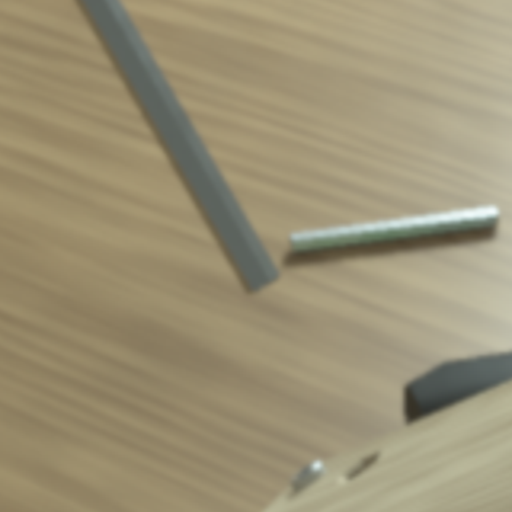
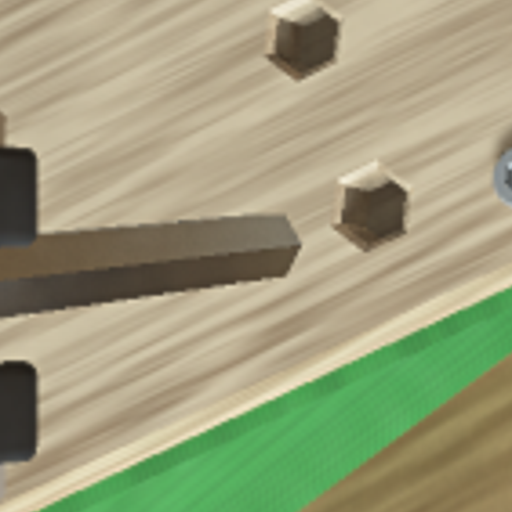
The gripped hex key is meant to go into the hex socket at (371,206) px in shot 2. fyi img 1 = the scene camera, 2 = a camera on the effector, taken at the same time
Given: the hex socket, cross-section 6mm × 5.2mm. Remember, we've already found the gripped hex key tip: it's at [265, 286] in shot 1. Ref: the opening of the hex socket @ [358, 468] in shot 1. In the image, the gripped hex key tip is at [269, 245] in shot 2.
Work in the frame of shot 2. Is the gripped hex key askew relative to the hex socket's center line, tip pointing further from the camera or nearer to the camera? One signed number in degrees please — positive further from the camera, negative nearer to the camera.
4
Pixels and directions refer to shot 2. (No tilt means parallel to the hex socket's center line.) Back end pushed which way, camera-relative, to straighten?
Away from the camera.
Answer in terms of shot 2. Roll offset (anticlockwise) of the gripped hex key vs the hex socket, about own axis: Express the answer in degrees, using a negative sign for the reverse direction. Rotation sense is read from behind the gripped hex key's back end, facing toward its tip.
-23
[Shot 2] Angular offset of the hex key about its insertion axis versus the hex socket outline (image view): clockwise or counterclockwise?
clockwise
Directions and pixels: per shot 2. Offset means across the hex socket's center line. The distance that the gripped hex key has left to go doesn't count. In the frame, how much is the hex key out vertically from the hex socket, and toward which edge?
4 mm, toward the bottom edge
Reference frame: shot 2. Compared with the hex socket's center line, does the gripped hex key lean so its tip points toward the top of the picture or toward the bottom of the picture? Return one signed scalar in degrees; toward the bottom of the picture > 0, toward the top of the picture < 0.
-5
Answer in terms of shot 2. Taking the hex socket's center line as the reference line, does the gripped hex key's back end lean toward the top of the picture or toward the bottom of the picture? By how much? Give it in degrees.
5° down
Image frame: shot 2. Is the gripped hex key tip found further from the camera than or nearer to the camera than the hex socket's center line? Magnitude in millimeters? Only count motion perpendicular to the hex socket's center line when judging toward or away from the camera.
3 mm nearer
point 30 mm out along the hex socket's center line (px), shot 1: [224, 277]
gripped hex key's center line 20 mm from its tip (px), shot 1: [185, 150]
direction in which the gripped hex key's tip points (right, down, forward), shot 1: [0.51, 0.86, 0.09]
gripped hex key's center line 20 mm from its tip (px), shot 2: [155, 258]
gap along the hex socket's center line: 26 mm
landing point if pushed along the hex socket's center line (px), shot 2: [401, 266]
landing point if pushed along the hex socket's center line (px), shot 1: [377, 446]
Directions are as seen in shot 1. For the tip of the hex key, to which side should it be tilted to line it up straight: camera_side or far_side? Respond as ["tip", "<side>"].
["tip", "far_side"]
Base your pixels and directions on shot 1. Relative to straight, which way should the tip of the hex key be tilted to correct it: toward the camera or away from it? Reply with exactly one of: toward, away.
away
